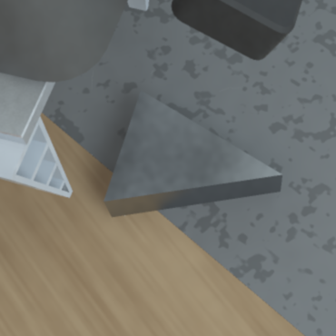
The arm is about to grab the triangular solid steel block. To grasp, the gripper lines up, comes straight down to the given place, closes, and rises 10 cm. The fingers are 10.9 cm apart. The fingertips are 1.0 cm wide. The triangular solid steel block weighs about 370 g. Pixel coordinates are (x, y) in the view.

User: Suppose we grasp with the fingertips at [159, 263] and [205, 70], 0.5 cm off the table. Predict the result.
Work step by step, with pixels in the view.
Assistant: Way in: clear.
The fingers overlap it by 1.5 cm from their tips.
Width at the pads: 4.3 cm
Once gripped, the pads press on it about 20° from head-on.
Weight: about 370 g
Center of mass: [177, 163], 0.2 cm horizontally from the middle of where it's gripped
The pads can hold that.
Answer: It's held firmly, and lifts cleanly.
